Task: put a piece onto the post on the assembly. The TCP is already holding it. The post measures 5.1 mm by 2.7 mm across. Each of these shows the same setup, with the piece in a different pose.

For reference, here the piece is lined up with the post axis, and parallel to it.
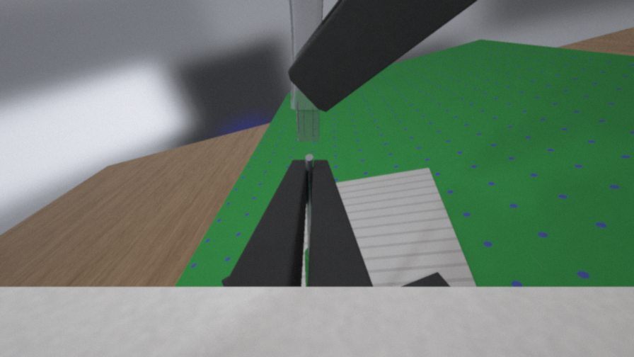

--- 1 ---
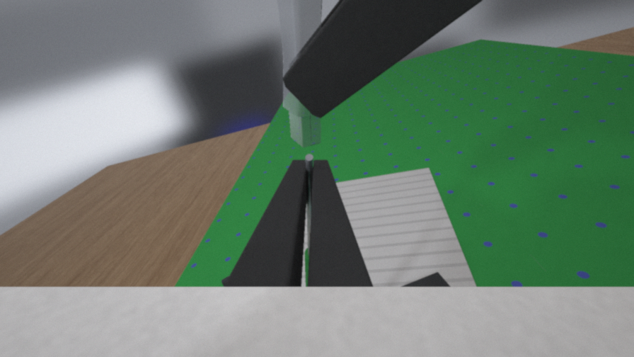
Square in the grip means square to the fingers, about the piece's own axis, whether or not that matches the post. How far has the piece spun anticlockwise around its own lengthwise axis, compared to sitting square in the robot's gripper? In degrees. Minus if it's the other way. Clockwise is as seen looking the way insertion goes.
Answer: 30
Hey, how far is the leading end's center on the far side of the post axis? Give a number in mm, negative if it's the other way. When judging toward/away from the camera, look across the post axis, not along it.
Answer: 0.5
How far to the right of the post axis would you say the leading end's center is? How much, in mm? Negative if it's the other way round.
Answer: -1.1
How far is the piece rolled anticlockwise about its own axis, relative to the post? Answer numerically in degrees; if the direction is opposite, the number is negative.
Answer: 30
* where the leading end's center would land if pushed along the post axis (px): [306, 156]
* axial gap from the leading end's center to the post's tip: 6.2 mm

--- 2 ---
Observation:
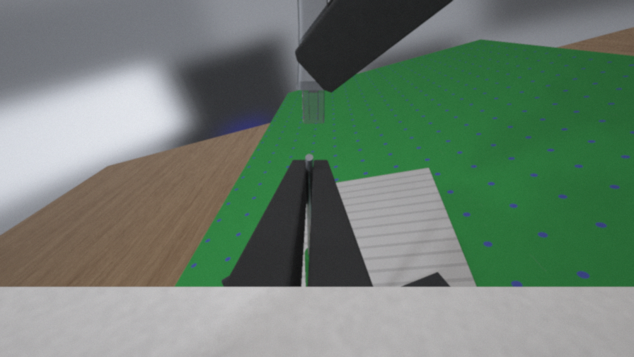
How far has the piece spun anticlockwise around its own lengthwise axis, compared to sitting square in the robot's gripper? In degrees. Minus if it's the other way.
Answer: 0
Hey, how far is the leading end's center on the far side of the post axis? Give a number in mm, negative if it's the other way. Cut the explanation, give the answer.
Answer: 4.7
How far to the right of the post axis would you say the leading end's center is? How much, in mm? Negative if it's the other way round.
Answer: 1.7
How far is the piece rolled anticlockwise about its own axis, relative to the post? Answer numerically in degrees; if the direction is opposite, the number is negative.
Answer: 0
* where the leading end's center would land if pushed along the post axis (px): [313, 151]
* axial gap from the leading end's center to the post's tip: 12.1 mm

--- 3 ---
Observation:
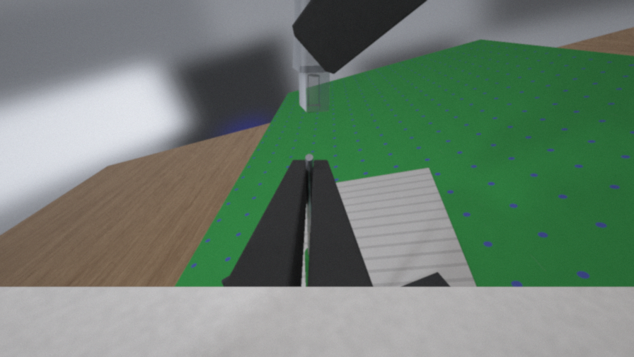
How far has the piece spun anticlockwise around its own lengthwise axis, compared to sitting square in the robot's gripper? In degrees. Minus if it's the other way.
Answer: 16
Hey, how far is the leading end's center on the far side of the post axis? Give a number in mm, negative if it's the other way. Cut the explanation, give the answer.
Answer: -3.4
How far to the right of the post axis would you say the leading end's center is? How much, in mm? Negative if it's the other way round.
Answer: 1.7
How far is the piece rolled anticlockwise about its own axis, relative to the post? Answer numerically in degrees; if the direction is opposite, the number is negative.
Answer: 16
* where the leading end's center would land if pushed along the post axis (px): [314, 161]
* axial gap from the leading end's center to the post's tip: 18.5 mm
